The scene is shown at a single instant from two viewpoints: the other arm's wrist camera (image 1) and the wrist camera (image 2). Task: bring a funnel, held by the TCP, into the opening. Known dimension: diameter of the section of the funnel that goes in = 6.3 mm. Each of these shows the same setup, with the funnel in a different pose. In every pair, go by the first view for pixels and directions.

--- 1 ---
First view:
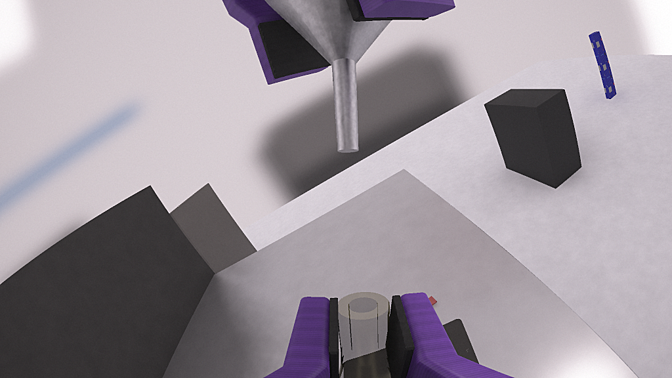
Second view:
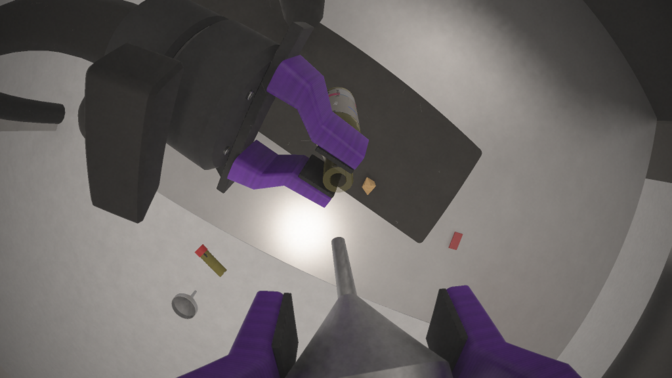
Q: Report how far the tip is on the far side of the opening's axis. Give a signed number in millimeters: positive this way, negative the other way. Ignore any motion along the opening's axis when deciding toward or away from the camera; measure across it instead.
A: -1
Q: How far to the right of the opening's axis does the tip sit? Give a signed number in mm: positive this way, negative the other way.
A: -1
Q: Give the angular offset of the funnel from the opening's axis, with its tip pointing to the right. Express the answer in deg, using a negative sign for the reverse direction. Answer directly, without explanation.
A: -1.6
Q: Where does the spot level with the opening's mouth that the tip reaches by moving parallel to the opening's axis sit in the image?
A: (358, 306)

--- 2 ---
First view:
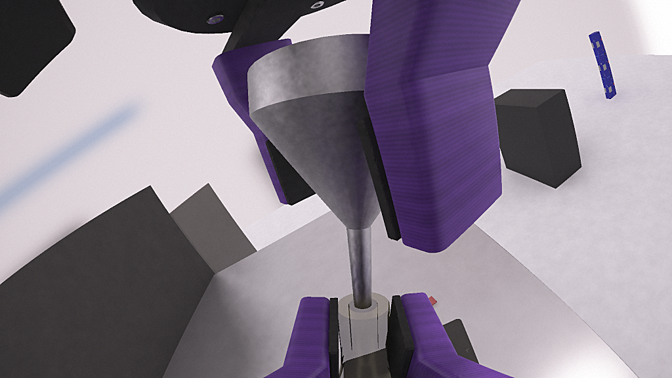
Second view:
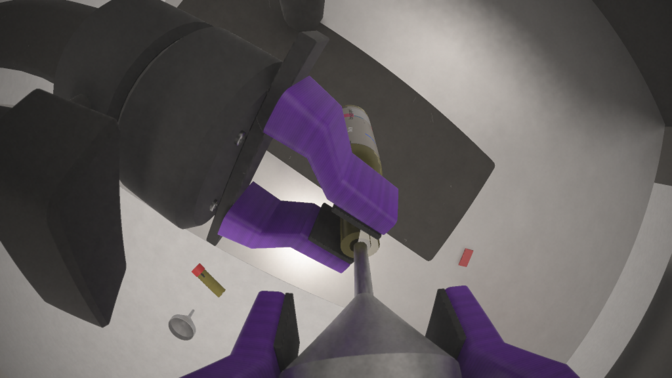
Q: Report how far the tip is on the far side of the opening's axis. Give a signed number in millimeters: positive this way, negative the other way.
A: 0
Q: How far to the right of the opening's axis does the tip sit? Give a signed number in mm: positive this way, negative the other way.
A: 0
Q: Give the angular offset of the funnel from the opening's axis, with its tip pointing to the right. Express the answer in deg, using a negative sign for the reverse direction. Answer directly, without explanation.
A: 0.0
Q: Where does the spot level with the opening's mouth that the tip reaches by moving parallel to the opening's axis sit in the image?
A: (362, 304)

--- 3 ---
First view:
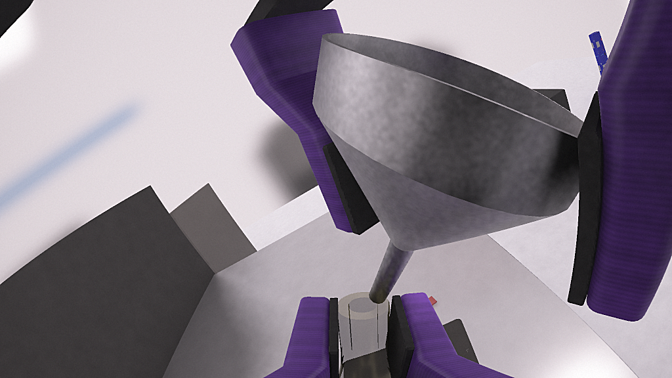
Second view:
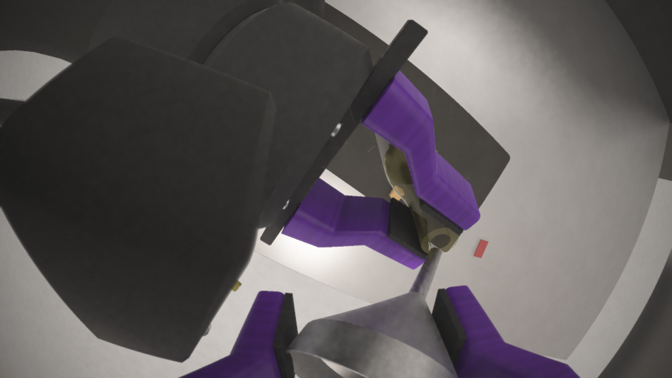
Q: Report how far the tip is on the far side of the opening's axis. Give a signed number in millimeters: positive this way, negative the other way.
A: 2
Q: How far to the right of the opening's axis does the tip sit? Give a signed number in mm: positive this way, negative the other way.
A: 4
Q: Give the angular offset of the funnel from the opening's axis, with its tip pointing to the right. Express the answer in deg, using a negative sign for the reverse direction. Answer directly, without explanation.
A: -15.6
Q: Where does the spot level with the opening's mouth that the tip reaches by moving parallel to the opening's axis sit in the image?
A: (377, 301)

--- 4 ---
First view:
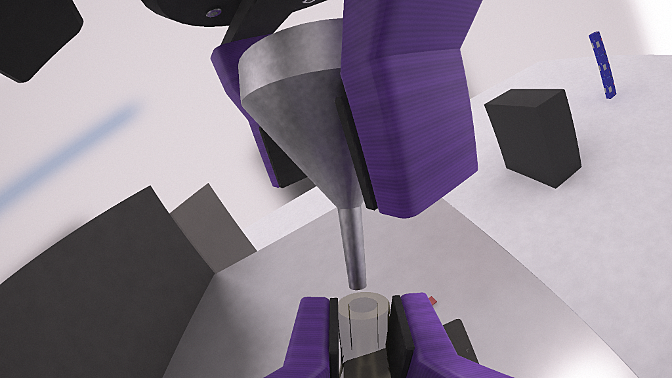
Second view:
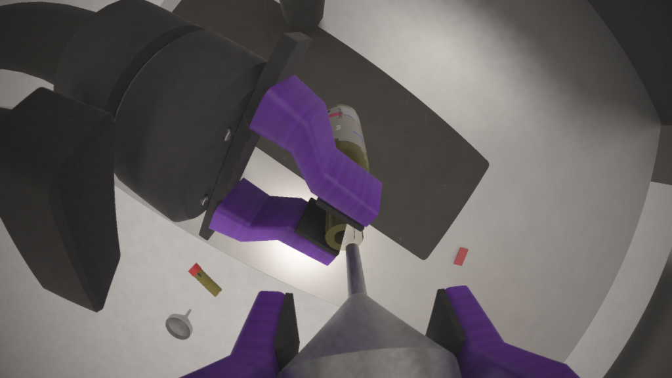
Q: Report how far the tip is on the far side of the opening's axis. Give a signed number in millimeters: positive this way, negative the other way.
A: 3
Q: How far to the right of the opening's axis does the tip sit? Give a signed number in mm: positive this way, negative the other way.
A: -1
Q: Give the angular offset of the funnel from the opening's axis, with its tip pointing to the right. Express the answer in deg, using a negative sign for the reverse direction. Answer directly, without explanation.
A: 2.4
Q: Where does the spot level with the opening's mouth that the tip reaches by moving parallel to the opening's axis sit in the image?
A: (358, 300)

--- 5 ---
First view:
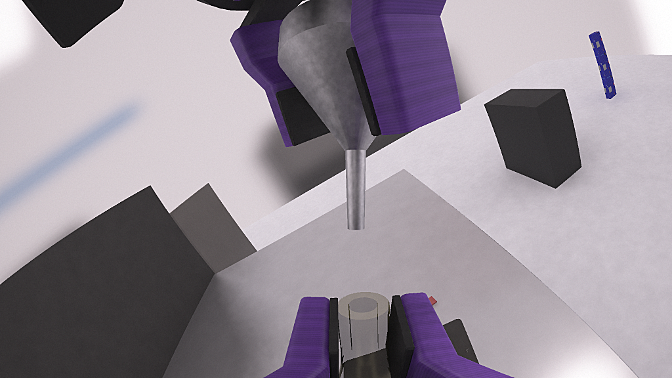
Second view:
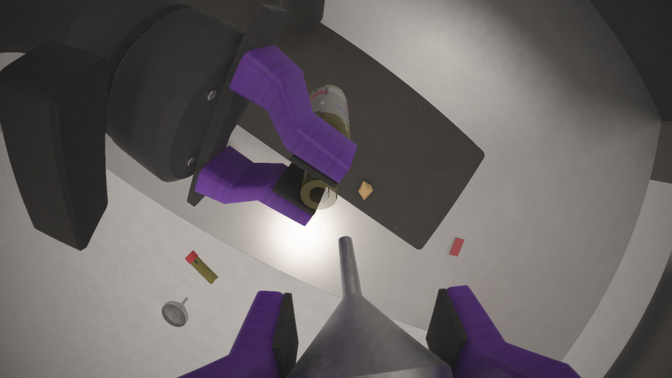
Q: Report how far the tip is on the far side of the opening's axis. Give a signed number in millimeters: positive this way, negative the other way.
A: 12
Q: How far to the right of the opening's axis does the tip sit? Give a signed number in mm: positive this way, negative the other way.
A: -1
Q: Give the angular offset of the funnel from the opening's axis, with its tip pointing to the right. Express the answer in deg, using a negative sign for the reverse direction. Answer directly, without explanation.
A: -3.6
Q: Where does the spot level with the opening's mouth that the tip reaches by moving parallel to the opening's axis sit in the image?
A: (359, 285)
